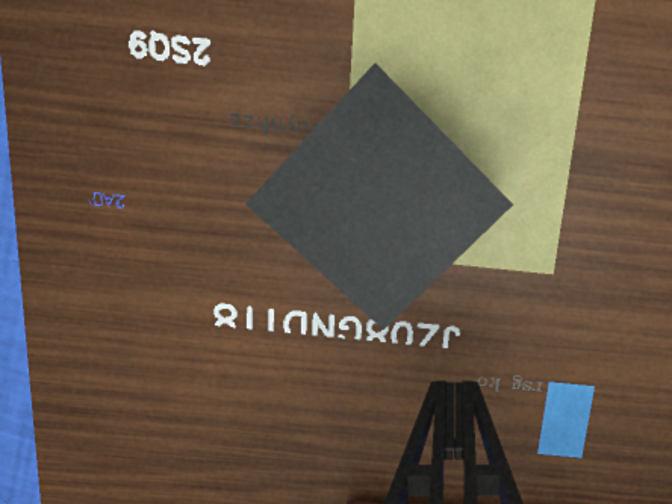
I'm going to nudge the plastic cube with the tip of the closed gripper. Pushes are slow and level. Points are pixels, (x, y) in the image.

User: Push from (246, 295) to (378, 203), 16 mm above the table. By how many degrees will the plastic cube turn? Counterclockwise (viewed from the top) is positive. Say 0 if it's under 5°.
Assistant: 0
